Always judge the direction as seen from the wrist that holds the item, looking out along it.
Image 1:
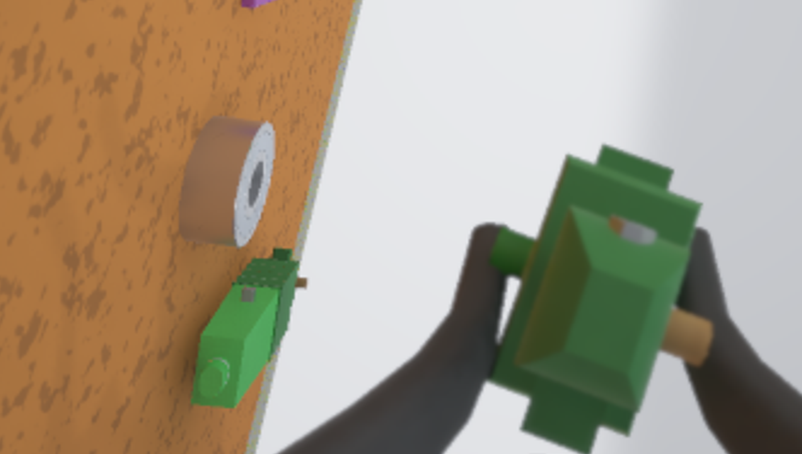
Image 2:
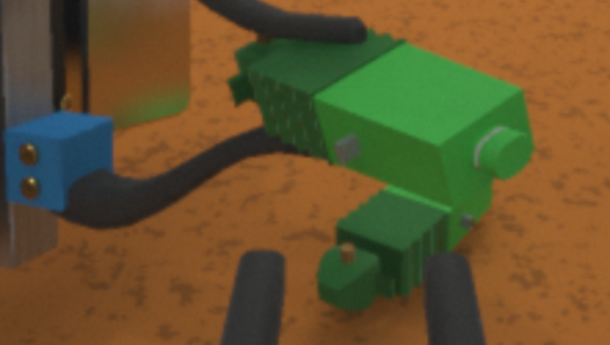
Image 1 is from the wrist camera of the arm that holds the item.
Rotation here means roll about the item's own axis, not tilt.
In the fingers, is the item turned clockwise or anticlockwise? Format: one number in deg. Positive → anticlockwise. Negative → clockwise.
-19
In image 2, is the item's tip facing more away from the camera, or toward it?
Toward
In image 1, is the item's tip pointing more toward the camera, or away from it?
Away
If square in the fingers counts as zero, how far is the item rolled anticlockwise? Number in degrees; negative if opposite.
-19
